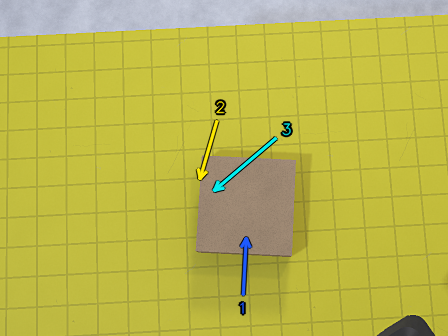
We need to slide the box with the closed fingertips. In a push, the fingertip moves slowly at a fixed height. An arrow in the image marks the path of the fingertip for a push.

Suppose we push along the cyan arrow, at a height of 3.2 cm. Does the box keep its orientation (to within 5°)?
No.
